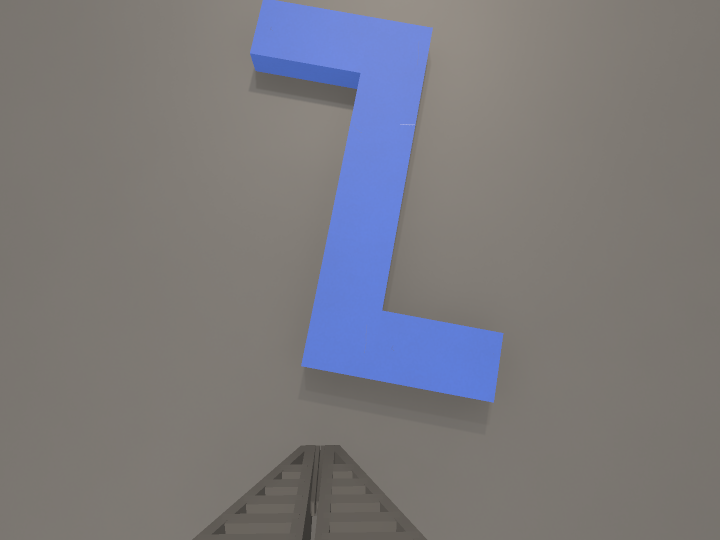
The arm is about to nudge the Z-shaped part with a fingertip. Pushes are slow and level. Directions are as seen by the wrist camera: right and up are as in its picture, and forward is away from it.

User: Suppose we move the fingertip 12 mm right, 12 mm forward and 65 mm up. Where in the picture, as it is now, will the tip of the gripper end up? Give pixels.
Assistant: (360, 235)

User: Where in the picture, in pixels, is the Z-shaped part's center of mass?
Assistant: (370, 192)

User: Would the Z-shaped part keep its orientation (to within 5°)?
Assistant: Yes
